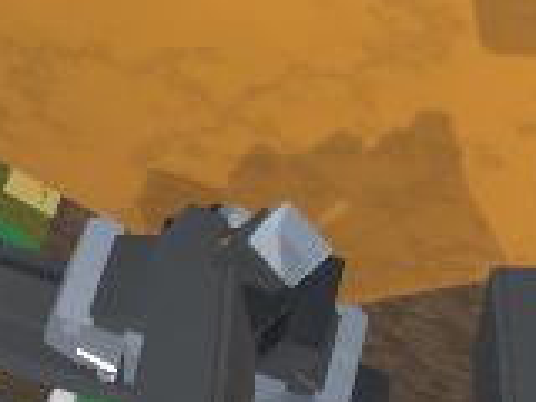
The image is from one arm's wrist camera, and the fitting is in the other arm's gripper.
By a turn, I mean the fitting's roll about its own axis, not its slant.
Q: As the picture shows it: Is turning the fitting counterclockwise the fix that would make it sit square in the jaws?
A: Yes
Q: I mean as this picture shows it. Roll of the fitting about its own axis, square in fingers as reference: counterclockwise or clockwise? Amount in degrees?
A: Clockwise, 30.1 degrees
